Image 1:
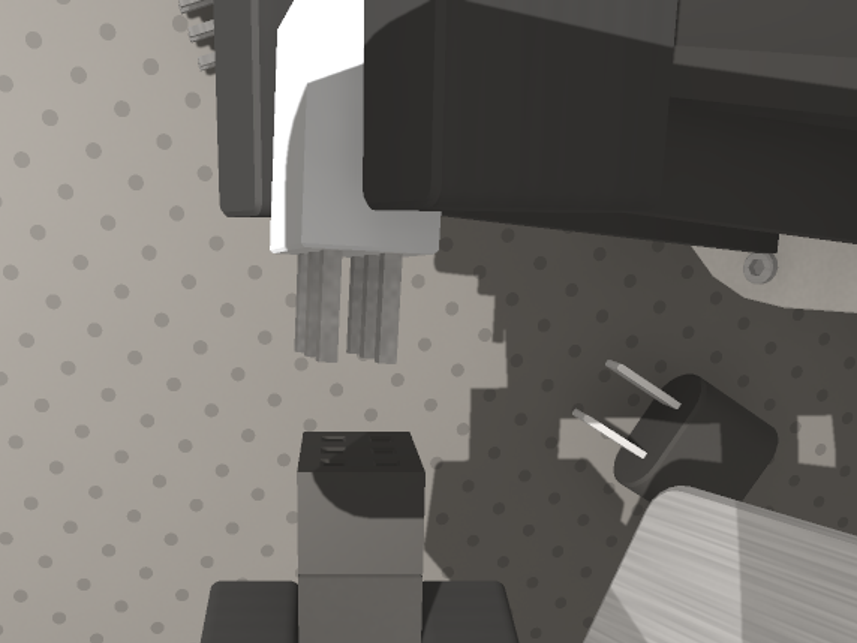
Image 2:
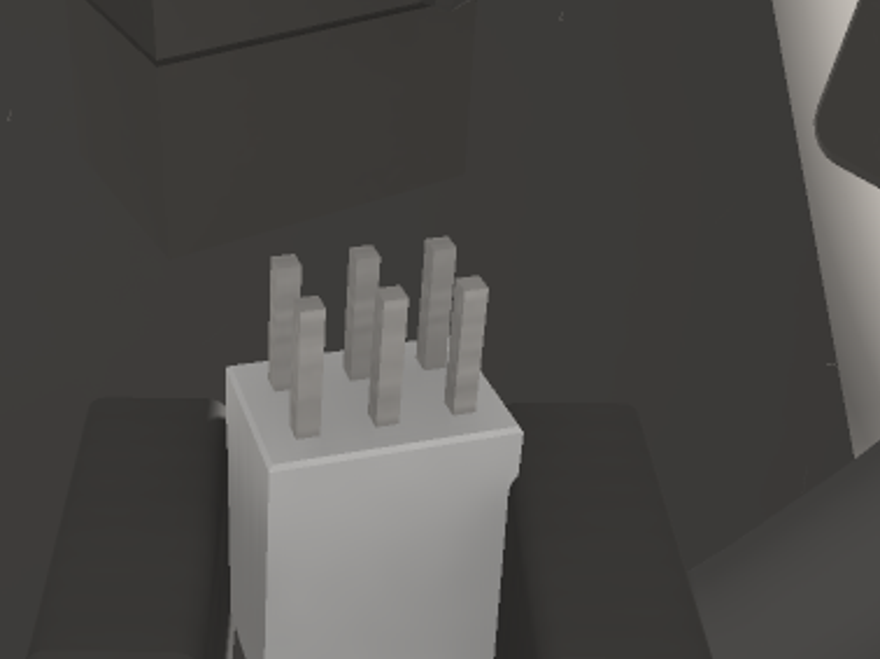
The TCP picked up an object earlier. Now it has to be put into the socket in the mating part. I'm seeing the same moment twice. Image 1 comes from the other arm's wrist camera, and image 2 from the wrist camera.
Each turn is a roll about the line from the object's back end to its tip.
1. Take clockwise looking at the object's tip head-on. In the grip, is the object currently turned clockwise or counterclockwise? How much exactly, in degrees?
Counterclockwise, 17°

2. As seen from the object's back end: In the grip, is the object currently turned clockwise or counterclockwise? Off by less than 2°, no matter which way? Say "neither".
Clockwise
